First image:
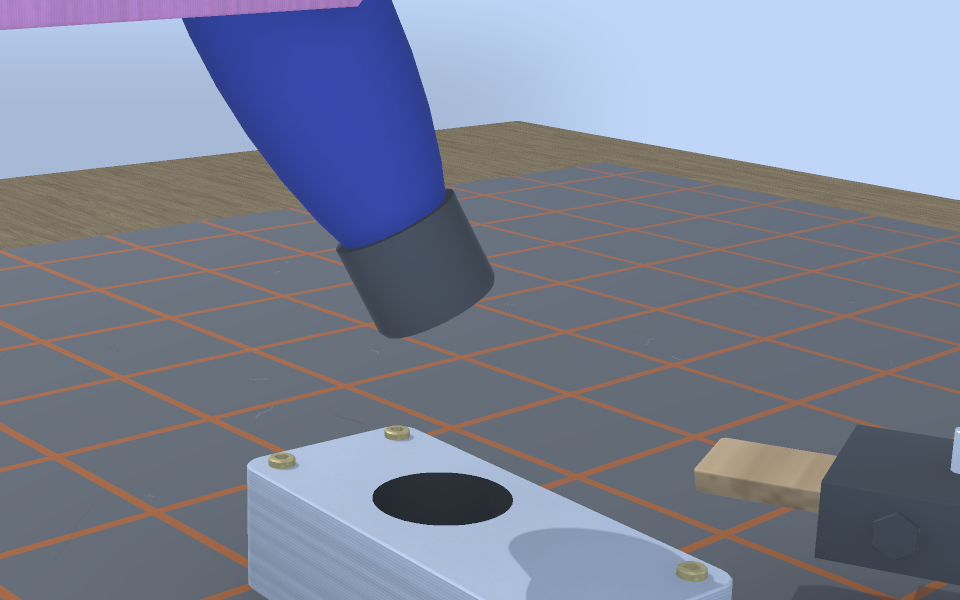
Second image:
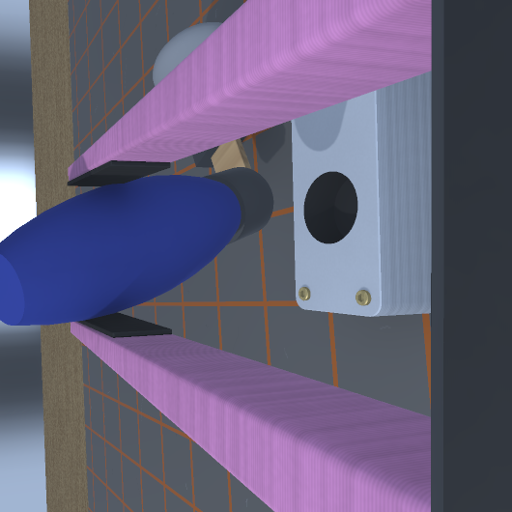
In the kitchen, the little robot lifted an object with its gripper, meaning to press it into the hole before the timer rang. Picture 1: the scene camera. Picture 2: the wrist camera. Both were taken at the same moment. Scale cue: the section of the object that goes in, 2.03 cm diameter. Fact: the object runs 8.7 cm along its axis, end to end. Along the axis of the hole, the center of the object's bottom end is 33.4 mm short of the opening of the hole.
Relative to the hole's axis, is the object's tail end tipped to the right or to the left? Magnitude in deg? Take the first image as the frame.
Left, 27 deg

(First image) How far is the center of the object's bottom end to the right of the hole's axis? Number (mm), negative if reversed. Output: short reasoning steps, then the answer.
Tip at [438, 306], hole at [442, 497]
Gap along the axis ≈ 33.4 mm
Pushed straight in, it lands at [434, 504]
Its miss has a component of 8.2 px to the left
Scale that way ≈ 6.12 px/mm
Offset = 8.2 / 6.12 = 1.3 mm
=> -1.3

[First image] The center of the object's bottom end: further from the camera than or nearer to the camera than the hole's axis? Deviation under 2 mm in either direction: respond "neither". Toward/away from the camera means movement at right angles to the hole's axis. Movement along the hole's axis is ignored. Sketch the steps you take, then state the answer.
The first image: tip at [438, 306], hole at [442, 497]
The second image: tip at [243, 200], hole at [329, 207]
Let g be the gap along the axis, d the offset away from the first image's camera, and s the offset to the right in the first image
s ≈ -1.3 mm
In the first image it looks 29.8 mm out along the axis: 0.93 g + 0.38 d = 29.8
In the second image it looks -1.9 mm across the axis (down is positive): 0.85 d - 0.52 s = -1.9
Solving: g = 33.3 mm, d = -3.0 mm
=> Nearer
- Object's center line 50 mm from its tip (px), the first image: [290, 17]
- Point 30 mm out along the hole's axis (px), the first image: [446, 322]
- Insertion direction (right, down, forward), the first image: [-0.03, 0.97, 0.26]
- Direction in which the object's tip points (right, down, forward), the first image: [0.43, 0.86, 0.27]
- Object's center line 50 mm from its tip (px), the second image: [129, 242]
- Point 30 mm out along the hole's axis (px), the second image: [247, 207]
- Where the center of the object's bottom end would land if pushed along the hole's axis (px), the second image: [335, 201]
